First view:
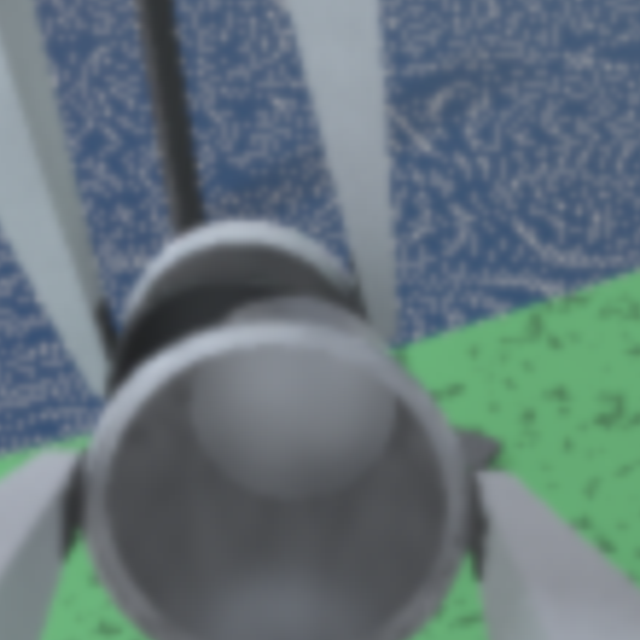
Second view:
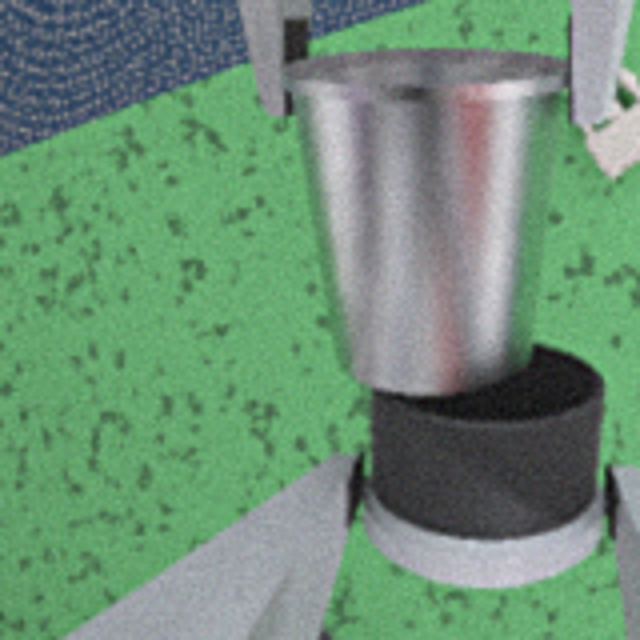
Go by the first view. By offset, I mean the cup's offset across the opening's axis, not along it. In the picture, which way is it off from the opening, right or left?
right
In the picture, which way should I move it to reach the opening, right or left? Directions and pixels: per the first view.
left
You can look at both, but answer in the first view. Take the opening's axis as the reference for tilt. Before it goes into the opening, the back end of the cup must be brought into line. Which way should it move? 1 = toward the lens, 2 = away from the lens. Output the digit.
2
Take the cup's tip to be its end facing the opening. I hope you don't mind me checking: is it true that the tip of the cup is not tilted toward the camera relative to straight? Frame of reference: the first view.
Yes
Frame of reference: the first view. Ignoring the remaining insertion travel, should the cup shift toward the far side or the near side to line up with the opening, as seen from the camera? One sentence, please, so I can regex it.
It should shift toward the far side.
